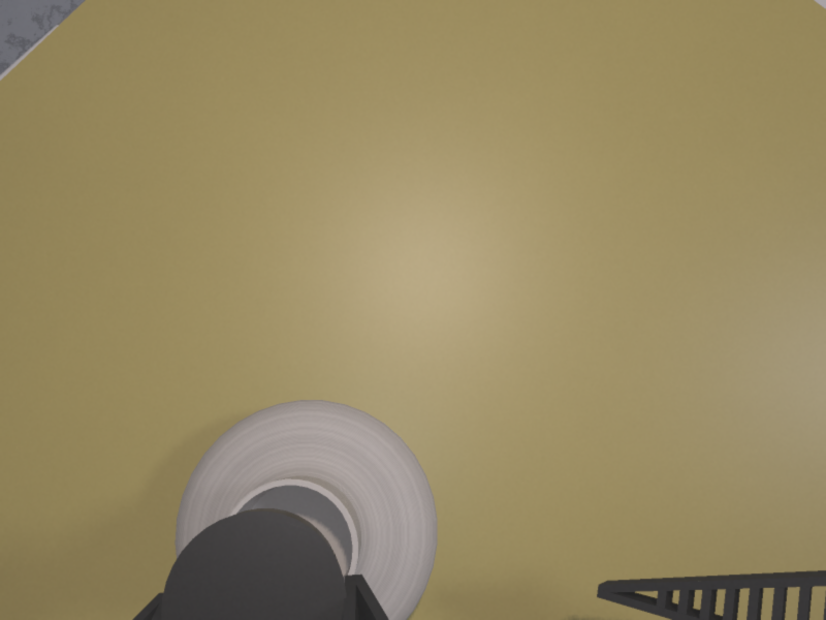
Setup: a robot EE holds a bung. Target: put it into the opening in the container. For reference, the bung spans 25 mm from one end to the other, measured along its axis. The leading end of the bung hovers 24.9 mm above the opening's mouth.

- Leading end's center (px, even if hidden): (268, 576)
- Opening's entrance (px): (288, 551)
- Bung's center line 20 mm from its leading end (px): (258, 598)
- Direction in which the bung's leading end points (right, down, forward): [-0.10, 0.15, 0.98]
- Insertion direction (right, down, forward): [-0.04, 0.20, 0.98]
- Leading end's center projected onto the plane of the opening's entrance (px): (283, 559)
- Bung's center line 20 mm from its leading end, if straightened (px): (252, 593)
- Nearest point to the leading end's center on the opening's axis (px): (273, 566)

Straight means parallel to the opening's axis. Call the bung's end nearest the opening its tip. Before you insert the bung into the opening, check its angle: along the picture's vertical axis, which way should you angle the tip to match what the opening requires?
Down

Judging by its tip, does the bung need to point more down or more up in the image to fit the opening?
down

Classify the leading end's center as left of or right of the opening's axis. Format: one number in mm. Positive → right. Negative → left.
-1.1

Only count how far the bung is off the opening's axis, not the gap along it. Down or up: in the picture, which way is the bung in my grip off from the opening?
down

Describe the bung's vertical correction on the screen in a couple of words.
Move it up

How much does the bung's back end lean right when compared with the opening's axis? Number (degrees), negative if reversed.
3.2
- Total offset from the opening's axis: 2.3 mm
